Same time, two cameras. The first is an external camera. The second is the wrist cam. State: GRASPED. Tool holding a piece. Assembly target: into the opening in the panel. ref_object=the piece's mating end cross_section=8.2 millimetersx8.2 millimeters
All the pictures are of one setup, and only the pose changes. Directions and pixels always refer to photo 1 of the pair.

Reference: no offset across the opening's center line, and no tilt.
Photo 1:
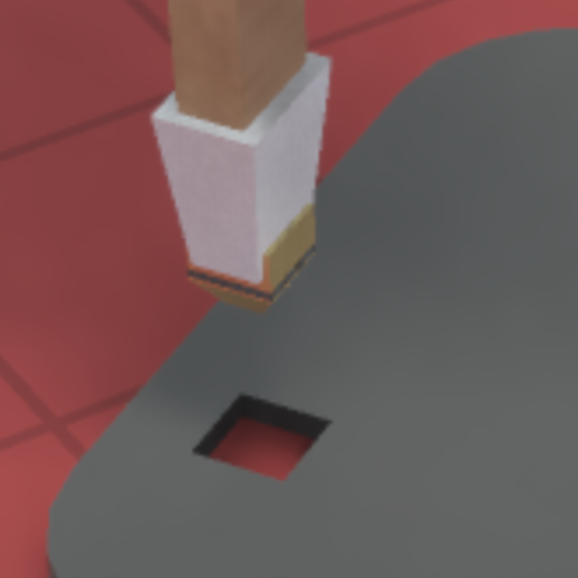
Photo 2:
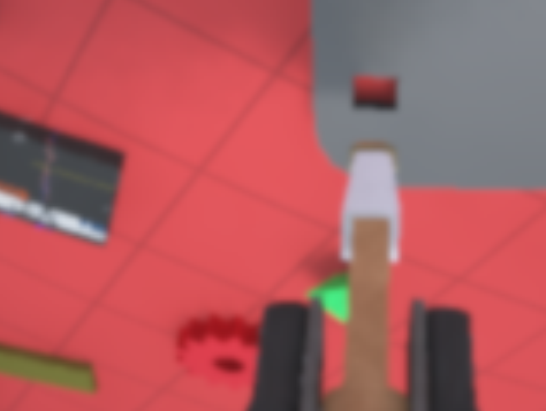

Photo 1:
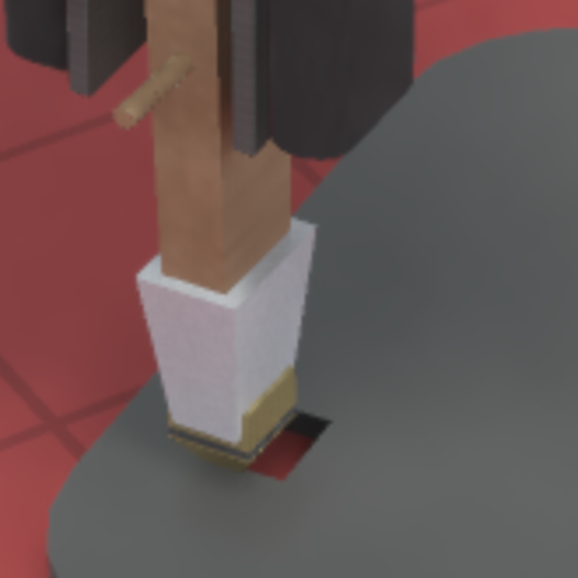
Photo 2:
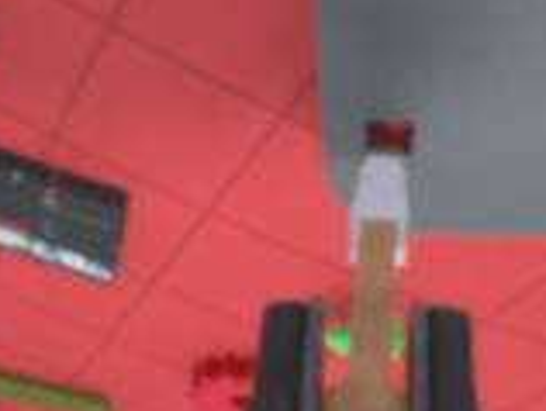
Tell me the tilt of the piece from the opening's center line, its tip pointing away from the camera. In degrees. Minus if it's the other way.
-1
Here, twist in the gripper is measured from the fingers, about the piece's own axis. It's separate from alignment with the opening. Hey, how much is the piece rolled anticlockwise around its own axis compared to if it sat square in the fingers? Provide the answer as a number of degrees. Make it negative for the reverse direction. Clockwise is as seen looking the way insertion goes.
0
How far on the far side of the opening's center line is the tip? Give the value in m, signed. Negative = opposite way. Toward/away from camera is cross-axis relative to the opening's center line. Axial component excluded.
-0.0027
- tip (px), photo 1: (233, 455)
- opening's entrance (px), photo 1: (261, 436)

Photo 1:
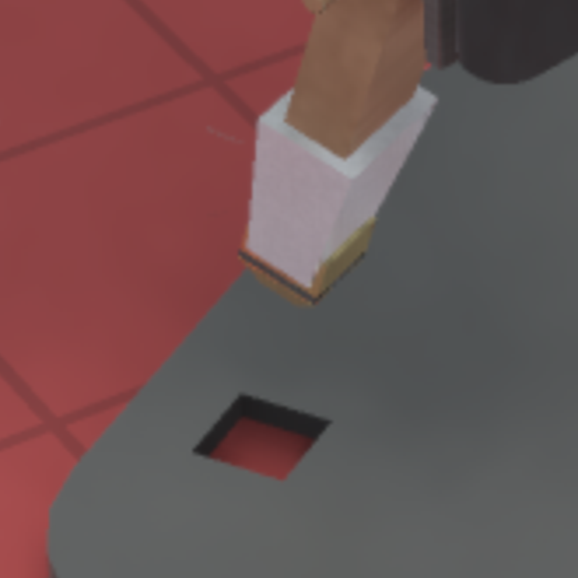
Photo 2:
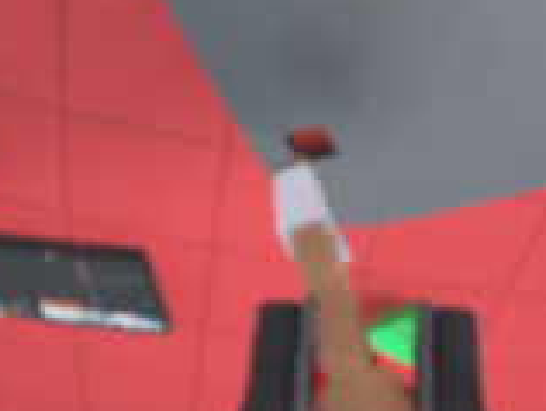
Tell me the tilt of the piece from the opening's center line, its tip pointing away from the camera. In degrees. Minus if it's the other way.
9
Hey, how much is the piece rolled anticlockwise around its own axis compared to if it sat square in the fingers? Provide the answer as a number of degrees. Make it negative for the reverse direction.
17
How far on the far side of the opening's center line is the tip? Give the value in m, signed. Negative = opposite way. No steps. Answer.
0.0059
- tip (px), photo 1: (292, 284)
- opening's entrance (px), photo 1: (261, 436)

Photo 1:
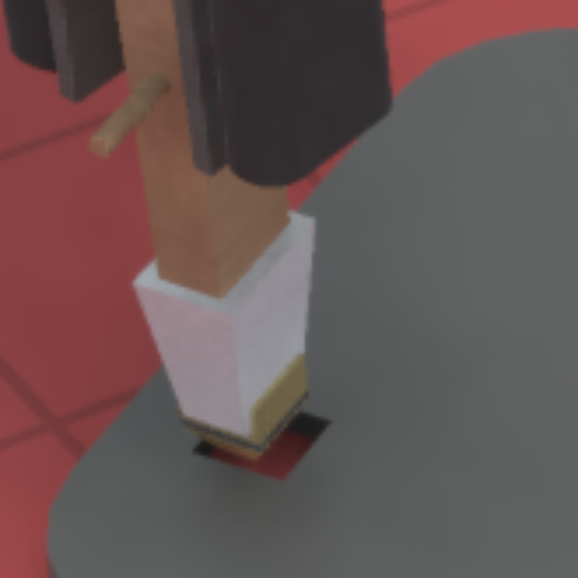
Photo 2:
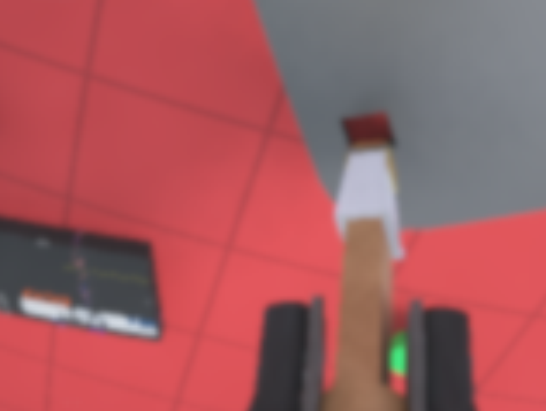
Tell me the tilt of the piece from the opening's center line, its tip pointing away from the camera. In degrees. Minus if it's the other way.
3
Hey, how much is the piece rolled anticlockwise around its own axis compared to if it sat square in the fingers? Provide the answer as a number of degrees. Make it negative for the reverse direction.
11
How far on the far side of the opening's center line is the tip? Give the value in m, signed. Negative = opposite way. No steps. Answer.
-0.0024
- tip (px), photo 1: (248, 441)
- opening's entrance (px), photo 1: (261, 436)
